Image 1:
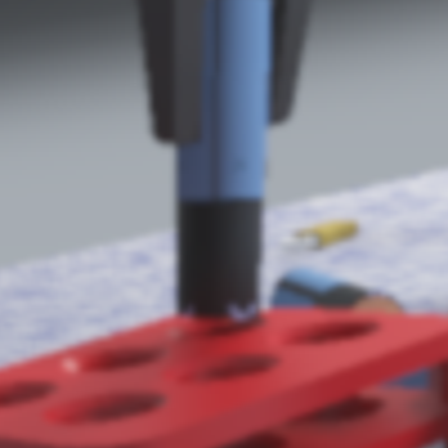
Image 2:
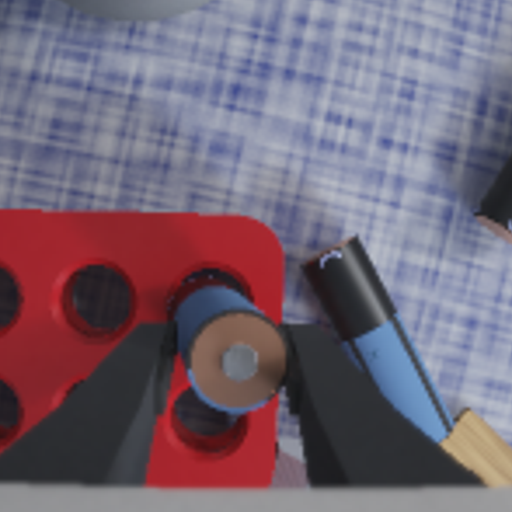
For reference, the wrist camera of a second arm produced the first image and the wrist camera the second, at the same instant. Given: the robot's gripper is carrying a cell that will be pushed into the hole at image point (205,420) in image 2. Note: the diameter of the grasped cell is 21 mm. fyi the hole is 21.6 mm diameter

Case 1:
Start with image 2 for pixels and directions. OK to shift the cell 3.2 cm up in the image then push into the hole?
No. That move goes the wrong way. Swing the cell's tail end 7° left, pivoting on its tip. Shift the cell 3.2 cm down in the image. Then slide it straight in.

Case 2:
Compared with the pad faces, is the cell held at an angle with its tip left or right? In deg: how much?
left, 7°
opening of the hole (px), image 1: (325, 332)
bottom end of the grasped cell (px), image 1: (217, 315)
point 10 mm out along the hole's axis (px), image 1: (322, 287)
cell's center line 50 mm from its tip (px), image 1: (221, 92)
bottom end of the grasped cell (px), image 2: (204, 313)
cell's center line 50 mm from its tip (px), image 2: (226, 344)
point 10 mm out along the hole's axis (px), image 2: (204, 428)
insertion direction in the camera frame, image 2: [-0.01, -0.16, 0.99]
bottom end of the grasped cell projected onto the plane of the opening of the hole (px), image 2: (204, 312)
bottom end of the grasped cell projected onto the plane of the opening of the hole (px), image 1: (218, 328)
